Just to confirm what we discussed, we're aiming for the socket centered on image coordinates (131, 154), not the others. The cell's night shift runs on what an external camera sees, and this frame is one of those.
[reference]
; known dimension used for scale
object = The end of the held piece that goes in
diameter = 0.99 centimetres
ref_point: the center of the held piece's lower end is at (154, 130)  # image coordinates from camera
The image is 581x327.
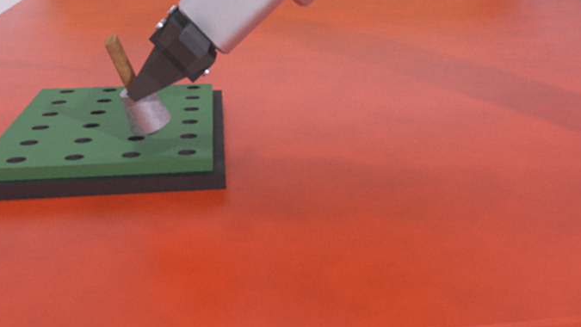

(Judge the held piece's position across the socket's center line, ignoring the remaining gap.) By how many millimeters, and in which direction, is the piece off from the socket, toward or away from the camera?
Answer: 19.8 mm away from the camera

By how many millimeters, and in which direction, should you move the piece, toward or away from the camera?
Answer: 19.8 mm toward the camera

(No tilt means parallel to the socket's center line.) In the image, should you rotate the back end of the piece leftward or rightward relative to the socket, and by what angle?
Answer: Rightward, 18°

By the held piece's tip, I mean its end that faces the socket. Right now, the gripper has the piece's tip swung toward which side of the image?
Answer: Right

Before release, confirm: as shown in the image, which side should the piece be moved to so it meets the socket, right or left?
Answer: Left

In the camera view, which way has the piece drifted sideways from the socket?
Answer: To the right

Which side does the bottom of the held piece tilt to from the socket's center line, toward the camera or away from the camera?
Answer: away

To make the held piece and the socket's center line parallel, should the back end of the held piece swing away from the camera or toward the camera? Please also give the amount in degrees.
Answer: away, 8 deg
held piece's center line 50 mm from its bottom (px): (118, 55)
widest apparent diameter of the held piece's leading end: 16 px
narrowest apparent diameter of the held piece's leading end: 6 px
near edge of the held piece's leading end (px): (155, 134)
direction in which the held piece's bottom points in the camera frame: [0.26, 0.78, 0.57]
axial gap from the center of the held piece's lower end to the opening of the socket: 7.2 mm
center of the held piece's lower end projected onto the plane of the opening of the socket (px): (155, 142)
